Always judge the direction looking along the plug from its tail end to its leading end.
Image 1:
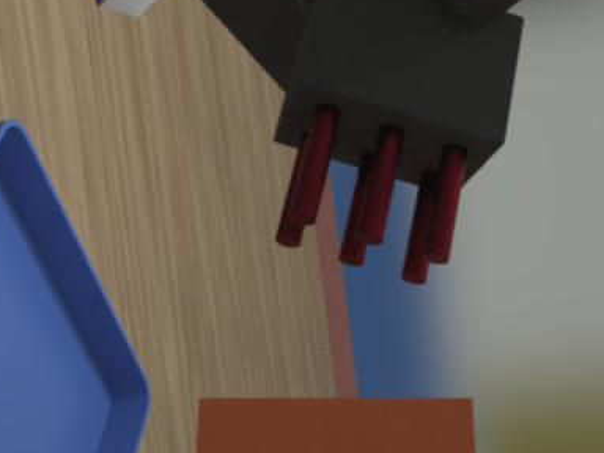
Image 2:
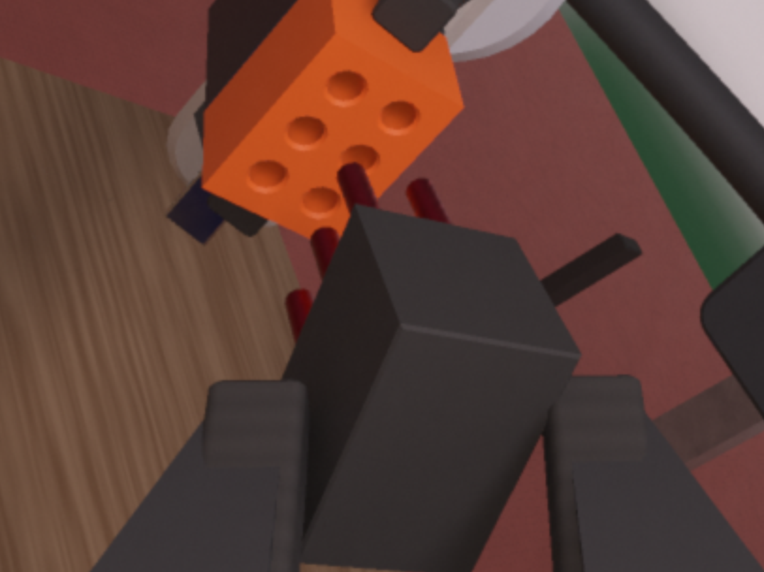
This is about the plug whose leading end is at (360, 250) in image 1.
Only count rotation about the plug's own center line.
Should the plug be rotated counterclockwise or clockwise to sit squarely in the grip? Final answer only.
counterclockwise
